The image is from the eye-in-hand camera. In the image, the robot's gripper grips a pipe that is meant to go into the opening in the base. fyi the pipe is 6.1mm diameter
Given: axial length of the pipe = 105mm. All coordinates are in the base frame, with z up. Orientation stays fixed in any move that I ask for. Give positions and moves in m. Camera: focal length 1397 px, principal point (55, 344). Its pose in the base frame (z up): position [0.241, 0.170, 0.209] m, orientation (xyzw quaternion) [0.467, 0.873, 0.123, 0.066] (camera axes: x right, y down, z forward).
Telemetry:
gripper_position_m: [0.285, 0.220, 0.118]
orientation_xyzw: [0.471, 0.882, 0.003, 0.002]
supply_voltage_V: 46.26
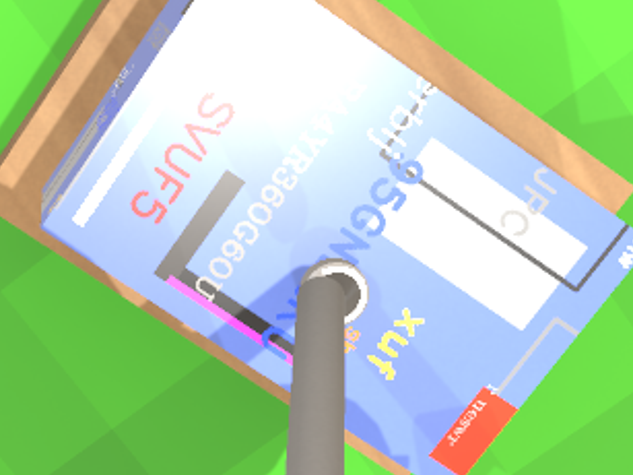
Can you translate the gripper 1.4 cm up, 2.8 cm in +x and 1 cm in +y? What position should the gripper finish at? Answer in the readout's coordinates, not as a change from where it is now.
[0.313, 0.230, 0.132]
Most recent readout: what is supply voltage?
46.26 V
